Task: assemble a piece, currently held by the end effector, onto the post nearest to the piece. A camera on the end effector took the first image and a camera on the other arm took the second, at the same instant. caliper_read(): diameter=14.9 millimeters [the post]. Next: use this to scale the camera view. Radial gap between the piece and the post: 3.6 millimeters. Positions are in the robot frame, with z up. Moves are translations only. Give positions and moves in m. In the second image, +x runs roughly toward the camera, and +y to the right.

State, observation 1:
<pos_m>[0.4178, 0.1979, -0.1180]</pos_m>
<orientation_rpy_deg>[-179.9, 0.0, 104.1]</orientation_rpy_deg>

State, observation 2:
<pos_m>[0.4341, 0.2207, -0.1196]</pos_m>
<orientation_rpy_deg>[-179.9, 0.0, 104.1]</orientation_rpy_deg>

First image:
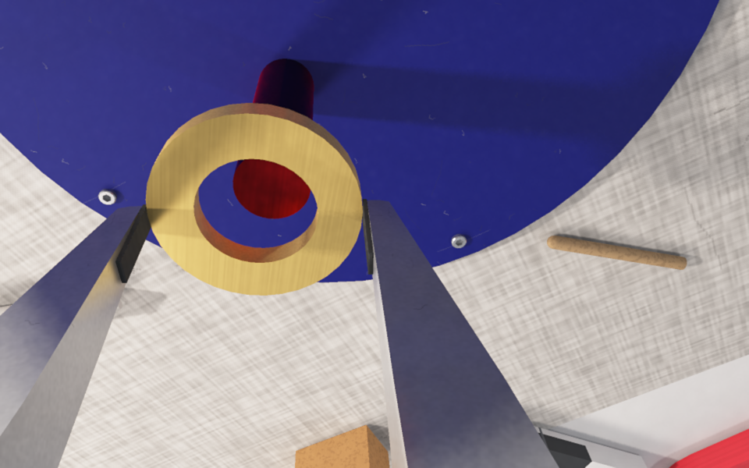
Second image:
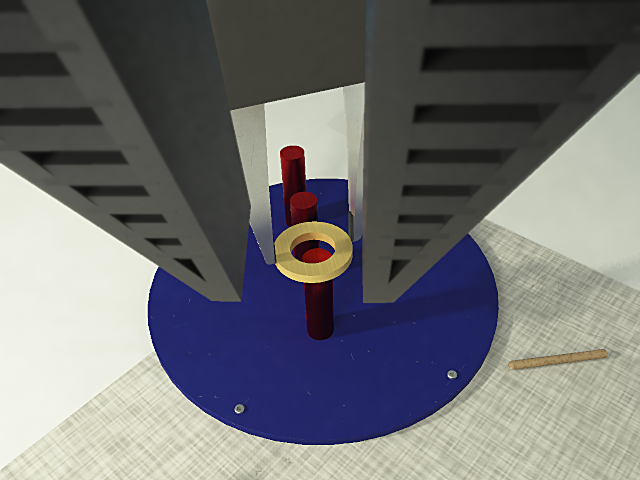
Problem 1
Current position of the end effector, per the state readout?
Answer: [0.4341, 0.2207, -0.1196]
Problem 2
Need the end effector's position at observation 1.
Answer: [0.4178, 0.1979, -0.1180]
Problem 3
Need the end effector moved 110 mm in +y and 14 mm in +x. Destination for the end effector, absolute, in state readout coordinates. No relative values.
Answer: [0.4481, 0.3307, -0.1196]
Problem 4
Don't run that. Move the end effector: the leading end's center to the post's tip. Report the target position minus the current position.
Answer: [-0.0011, 0.0020, -0.0038]
